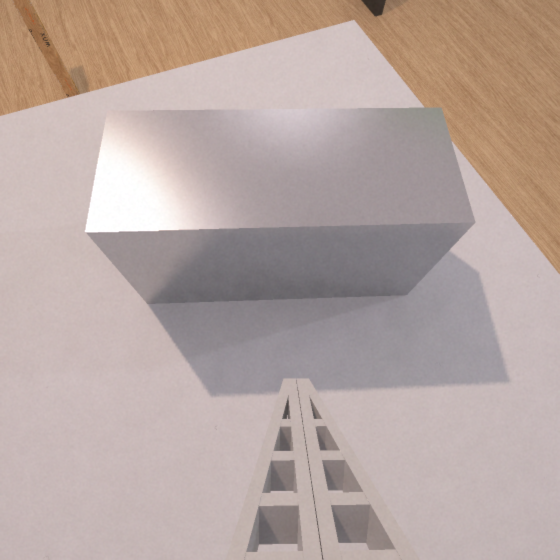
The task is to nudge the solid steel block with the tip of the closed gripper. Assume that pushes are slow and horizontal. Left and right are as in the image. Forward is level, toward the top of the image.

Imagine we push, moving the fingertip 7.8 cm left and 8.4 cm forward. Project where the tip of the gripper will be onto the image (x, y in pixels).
(112, 187)

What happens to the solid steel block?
It slides, and turns clockwise by about 15° (seen from above).

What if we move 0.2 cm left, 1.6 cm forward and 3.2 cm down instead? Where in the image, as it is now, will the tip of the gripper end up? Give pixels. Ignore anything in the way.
(286, 359)

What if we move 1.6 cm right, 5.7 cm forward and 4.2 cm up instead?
(353, 178)

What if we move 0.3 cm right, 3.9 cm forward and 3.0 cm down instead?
(296, 310)

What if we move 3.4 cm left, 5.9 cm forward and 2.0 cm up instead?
(202, 209)

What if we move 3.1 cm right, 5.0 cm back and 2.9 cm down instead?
(376, 535)

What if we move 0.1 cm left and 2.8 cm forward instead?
(292, 311)

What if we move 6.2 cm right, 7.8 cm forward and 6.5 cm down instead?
(389, 267)

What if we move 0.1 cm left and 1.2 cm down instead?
(291, 391)
